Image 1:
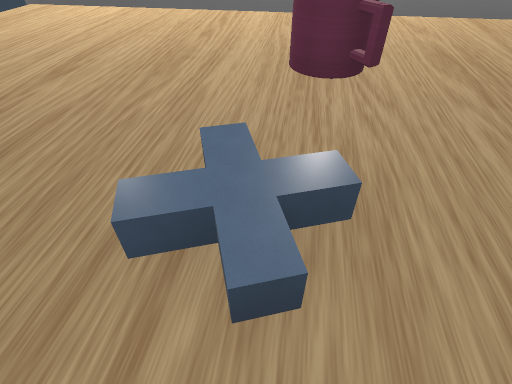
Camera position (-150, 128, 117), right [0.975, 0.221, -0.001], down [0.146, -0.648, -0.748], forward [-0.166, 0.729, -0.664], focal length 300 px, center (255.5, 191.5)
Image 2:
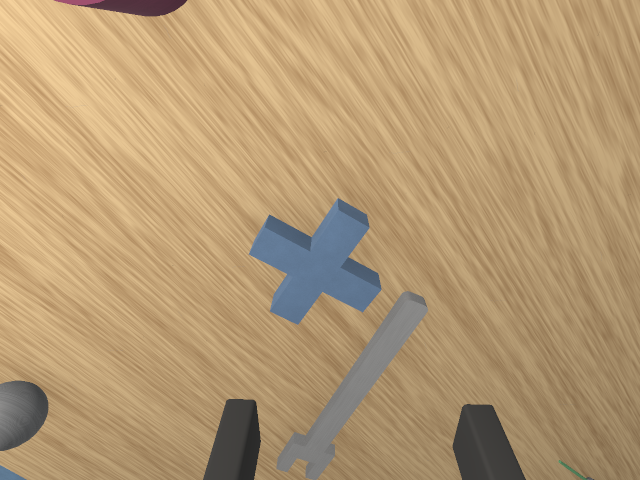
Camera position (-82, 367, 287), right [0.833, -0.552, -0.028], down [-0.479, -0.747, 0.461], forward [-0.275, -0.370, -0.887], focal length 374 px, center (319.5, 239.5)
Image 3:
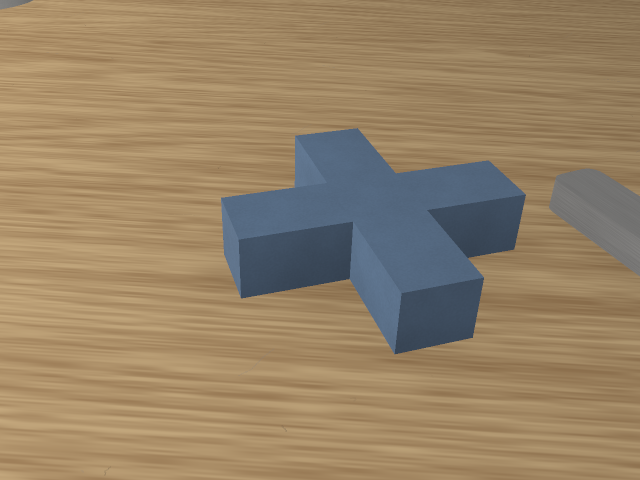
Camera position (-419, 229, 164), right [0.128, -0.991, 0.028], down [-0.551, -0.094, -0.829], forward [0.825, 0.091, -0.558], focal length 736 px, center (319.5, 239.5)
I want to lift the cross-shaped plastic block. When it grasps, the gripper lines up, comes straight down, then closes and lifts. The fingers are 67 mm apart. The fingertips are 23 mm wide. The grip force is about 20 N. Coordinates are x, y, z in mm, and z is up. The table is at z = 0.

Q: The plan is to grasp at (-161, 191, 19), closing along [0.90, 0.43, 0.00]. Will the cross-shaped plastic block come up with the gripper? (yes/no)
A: yes
